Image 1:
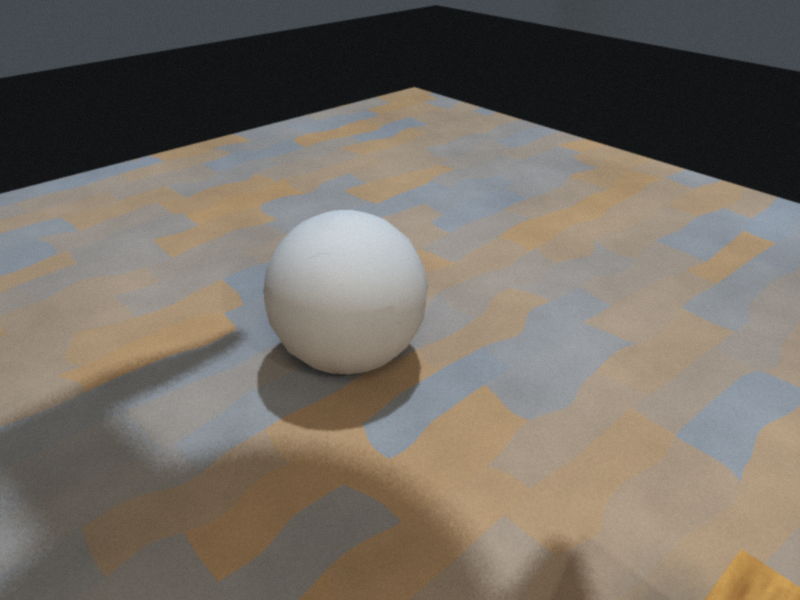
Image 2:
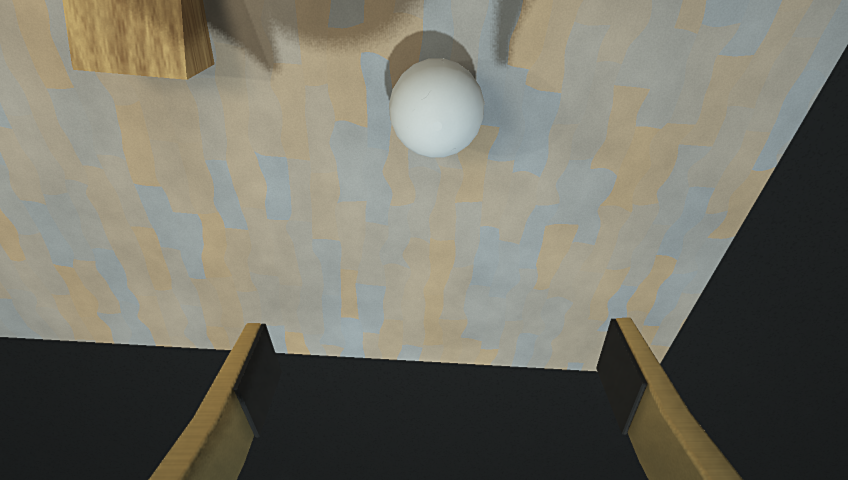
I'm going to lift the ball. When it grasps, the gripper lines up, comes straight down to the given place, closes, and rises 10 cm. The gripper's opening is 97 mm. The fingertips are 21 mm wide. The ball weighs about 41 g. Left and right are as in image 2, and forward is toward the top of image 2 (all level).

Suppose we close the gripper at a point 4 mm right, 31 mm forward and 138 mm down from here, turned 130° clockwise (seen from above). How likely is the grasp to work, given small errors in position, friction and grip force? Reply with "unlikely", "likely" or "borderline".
likely
